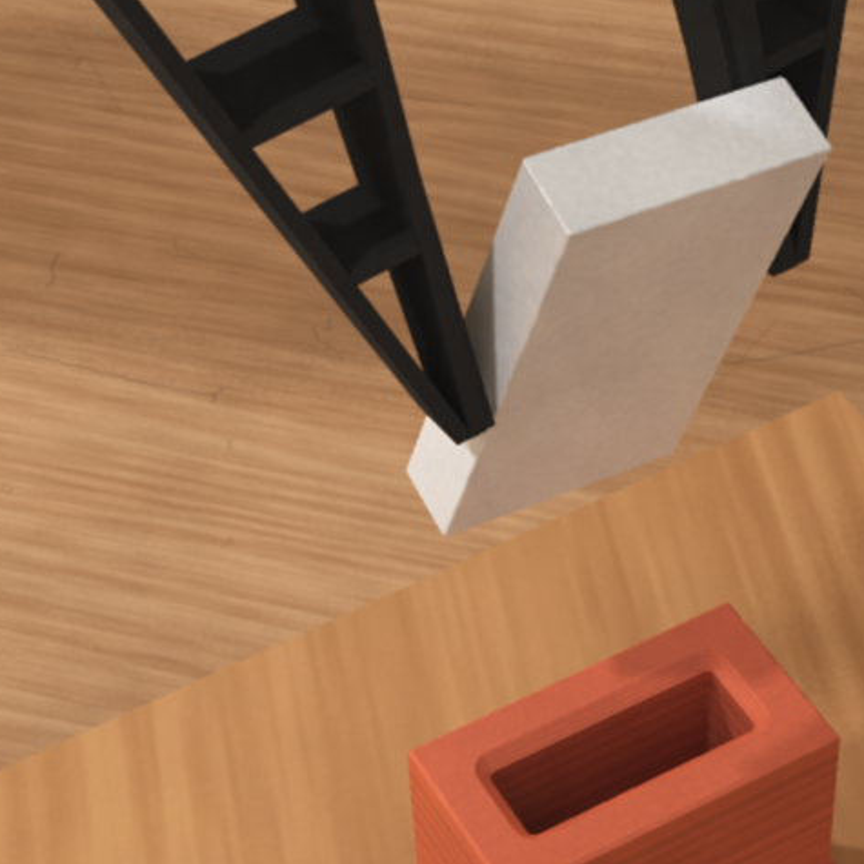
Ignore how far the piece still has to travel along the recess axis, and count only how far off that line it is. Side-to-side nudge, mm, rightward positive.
7.4 mm
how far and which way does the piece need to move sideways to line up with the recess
7.4 mm right
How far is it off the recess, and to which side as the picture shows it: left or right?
7.4 mm to the left
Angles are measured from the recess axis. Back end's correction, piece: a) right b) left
b
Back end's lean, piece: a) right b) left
a
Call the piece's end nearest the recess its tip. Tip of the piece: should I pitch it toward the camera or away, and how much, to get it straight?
Toward, 11°
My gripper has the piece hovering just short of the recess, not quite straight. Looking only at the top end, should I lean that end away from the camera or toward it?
Away from the camera.
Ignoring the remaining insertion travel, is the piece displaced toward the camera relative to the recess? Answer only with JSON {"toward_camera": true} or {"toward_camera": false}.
{"toward_camera": false}
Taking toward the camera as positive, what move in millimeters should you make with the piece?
9.2 mm
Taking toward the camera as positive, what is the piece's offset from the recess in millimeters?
-9.2 mm
